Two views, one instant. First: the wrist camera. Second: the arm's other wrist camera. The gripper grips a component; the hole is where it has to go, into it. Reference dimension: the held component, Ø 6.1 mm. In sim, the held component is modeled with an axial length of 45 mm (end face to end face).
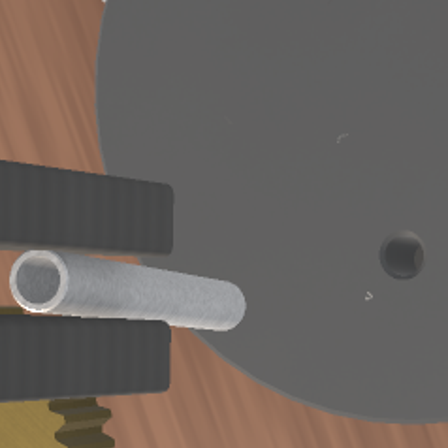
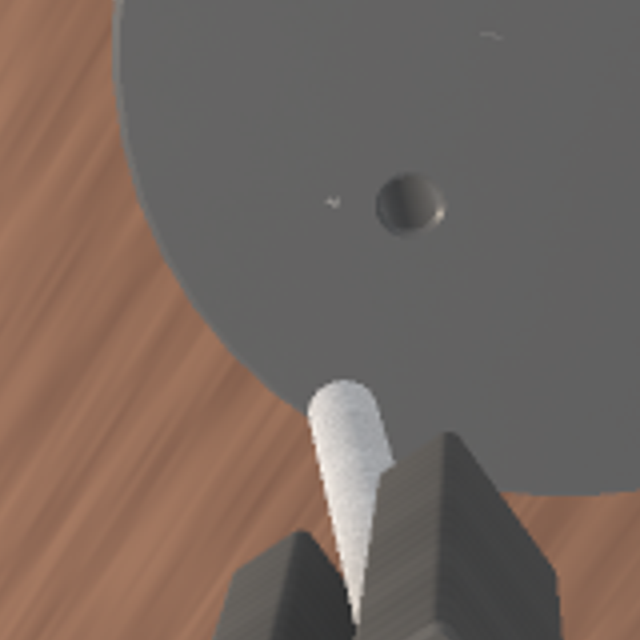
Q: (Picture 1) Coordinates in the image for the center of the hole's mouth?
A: (403, 255)
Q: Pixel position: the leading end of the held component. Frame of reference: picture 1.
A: (222, 305)
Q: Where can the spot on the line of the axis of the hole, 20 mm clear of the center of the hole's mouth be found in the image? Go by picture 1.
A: (365, 249)
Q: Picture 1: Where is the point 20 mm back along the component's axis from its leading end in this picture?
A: (152, 296)
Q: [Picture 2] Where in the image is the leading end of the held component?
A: (343, 412)
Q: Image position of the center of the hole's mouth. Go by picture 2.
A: (410, 205)
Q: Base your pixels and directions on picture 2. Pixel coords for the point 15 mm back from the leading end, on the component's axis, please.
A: (361, 482)
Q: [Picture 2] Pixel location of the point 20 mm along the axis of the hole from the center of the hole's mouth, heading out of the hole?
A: (427, 269)
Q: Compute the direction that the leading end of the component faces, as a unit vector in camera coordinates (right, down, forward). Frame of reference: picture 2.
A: [-0.15, -0.40, 0.91]
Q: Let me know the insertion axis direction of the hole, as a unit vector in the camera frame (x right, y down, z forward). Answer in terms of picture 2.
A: [-0.11, -0.42, 0.90]
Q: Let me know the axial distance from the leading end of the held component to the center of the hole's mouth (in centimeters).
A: 5.7
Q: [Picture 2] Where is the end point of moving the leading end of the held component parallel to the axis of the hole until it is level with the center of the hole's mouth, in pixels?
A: (311, 202)
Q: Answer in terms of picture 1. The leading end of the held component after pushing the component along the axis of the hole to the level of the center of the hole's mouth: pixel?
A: (359, 308)
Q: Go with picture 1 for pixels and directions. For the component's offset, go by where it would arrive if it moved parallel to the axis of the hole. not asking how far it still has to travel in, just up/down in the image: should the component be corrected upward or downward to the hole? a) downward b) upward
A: b
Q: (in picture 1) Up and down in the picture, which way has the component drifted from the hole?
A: Down
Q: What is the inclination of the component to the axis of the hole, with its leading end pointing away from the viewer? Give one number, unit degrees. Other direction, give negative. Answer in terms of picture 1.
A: 0
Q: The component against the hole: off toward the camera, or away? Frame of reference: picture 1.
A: away
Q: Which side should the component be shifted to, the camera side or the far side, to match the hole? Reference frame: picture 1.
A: The camera side, 7 mm.
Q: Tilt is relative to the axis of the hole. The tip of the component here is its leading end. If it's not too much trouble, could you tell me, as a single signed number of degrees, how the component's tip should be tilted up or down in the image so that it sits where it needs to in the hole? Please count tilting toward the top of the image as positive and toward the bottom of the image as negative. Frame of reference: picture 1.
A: +3°
